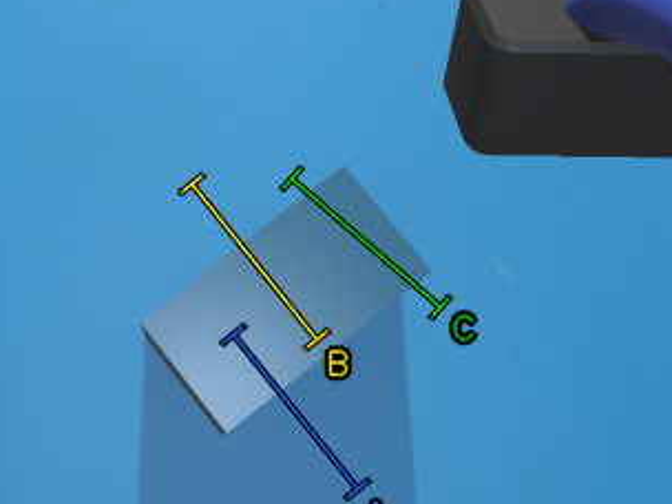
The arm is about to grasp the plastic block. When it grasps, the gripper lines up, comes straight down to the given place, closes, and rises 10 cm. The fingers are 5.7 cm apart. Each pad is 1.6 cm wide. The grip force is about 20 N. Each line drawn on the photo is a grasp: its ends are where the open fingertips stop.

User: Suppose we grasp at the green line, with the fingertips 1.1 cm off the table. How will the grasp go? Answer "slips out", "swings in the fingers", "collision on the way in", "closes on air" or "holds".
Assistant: holds
